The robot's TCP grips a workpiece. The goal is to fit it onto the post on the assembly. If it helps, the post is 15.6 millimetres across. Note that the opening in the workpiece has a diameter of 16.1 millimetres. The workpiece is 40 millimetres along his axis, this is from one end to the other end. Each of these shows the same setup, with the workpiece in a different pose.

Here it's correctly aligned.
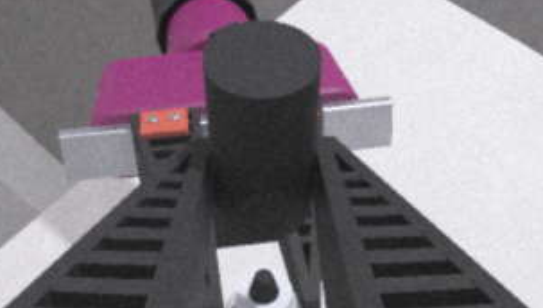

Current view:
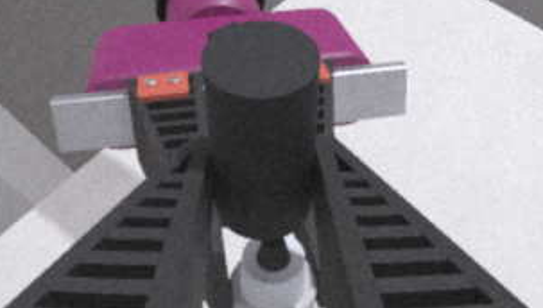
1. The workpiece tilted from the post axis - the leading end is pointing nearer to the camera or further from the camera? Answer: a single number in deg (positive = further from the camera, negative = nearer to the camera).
0

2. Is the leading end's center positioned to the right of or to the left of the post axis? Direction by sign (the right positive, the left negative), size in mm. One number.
-2

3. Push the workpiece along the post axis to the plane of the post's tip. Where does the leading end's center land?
(263, 226)

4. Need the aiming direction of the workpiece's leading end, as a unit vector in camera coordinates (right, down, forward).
[0.01, 0.74, 0.68]

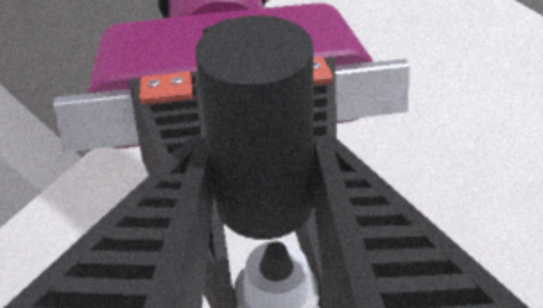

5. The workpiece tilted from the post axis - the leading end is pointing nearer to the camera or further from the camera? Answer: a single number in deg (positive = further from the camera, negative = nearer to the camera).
-6

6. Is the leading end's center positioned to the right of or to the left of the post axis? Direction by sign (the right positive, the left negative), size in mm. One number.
-2

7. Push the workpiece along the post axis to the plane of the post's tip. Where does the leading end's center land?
(265, 234)

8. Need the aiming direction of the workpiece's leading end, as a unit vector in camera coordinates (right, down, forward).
[0.05, 0.78, 0.62]

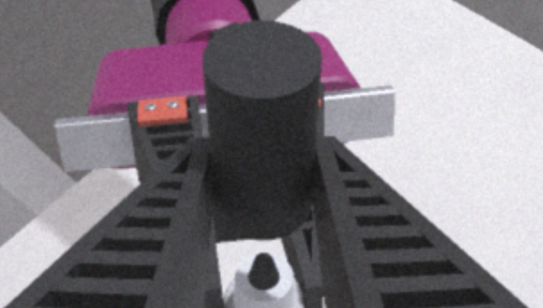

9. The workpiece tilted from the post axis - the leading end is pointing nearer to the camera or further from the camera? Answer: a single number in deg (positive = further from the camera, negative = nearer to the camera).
+1

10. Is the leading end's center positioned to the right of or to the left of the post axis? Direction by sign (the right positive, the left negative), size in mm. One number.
0

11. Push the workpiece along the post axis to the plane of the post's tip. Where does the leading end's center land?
(263, 261)

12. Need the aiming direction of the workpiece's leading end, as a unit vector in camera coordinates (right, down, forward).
[0.00, 0.74, 0.68]

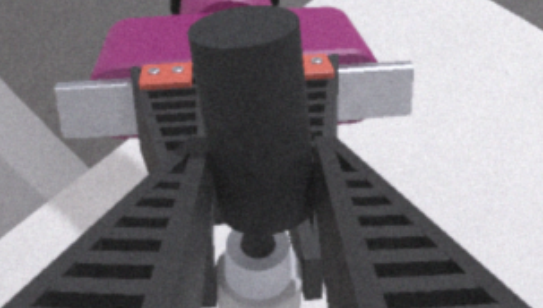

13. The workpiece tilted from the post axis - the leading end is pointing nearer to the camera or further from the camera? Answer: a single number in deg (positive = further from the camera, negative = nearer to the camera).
-16

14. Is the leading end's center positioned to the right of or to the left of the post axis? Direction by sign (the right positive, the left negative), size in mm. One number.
+2

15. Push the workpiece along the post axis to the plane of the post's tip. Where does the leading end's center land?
(267, 224)

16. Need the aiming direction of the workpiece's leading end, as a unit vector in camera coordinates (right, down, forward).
[0.11, 0.89, 0.44]

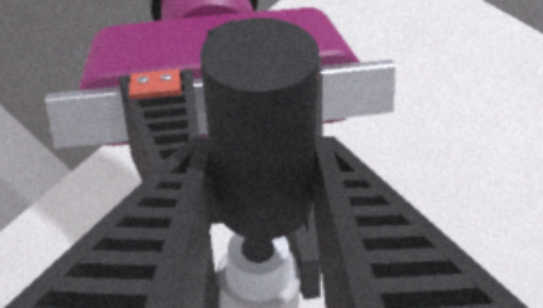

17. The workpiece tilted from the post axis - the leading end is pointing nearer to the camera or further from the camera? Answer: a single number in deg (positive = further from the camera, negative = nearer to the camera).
-2

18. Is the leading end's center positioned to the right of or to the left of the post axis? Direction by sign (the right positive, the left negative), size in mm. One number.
+1

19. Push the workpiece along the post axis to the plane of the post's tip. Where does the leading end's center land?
(264, 234)

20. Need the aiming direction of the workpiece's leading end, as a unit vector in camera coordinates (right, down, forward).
[0.02, 0.76, 0.65]

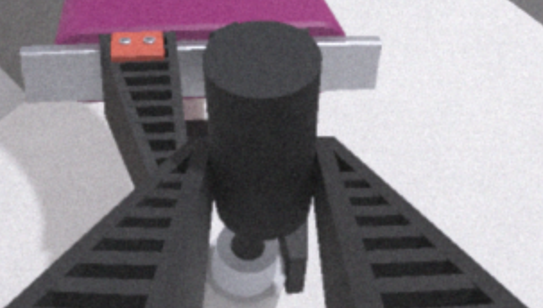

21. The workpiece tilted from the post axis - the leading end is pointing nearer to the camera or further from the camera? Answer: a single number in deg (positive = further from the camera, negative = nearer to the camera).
-5

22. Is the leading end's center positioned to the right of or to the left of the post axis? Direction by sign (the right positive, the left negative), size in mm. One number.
+1

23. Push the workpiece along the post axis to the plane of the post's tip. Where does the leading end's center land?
(259, 222)

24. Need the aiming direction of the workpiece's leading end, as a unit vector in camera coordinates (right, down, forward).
[0.00, 0.74, 0.68]

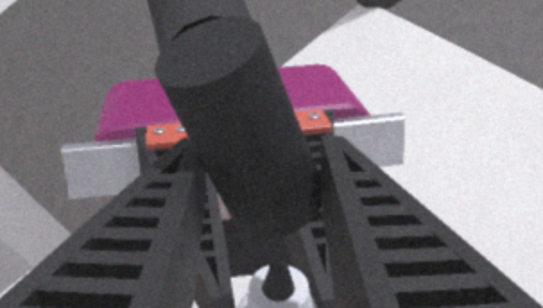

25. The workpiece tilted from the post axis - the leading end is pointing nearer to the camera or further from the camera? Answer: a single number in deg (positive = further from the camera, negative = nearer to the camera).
0

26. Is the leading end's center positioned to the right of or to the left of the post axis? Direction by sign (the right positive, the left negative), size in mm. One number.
0

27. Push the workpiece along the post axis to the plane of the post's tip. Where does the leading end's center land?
(277, 263)

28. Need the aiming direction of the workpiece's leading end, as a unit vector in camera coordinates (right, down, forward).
[0.32, 0.77, 0.56]
